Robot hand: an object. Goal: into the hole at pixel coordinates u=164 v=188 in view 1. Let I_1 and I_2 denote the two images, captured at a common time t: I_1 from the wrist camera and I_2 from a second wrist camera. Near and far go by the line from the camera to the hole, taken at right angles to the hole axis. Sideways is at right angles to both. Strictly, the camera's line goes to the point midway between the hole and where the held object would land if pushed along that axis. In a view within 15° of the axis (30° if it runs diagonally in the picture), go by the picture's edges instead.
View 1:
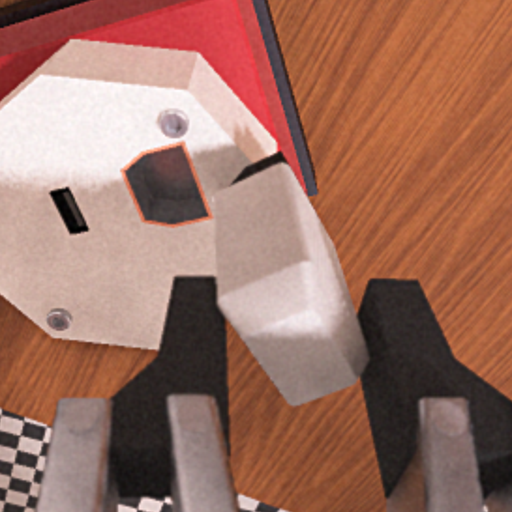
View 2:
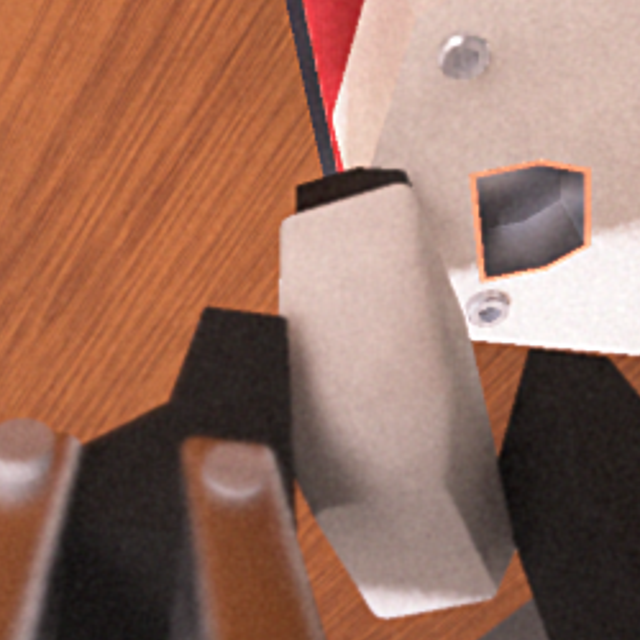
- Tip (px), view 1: (270, 196)
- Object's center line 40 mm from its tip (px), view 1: (295, 326)
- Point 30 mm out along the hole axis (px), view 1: (142, 273)
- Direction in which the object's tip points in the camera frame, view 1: [-0.02, -0.48, 0.88]
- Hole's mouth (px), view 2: (532, 220)
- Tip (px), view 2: (370, 220)
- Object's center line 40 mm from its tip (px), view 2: (400, 483)
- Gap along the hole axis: 2 mm
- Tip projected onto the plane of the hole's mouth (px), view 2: (368, 213)
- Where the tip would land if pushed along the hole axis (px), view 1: (270, 192)
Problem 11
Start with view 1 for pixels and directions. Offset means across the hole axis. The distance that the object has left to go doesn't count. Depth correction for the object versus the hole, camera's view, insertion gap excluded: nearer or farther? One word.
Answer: farther
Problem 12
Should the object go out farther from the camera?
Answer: Yes
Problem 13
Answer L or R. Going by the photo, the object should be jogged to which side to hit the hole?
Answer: L
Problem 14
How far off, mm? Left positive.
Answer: -23 mm
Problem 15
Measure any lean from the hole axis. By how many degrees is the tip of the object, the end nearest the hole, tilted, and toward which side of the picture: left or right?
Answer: 5° to the left
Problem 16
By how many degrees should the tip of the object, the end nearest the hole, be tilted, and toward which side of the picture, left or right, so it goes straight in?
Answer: 5° to the right
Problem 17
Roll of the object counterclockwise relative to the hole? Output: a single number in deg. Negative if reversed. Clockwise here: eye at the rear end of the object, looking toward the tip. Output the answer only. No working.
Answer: +11
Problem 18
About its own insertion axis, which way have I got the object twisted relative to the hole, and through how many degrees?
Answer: Counterclockwise, through 11 degrees.
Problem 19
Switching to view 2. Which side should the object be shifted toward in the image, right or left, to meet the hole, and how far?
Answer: Right, 21 mm
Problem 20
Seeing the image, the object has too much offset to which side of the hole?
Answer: The left
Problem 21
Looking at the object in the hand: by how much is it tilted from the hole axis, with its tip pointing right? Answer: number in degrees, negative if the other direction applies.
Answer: +5
